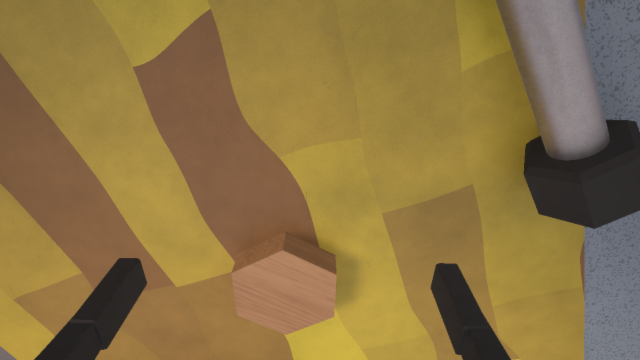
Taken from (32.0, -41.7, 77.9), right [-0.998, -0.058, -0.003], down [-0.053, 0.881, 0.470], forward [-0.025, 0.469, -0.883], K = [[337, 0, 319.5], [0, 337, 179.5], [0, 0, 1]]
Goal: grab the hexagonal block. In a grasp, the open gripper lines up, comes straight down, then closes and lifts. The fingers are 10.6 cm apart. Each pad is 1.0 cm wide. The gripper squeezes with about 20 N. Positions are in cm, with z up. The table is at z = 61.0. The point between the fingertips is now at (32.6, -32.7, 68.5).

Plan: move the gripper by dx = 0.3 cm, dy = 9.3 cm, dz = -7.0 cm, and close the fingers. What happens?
It's held firmly, and lifts cleanly.
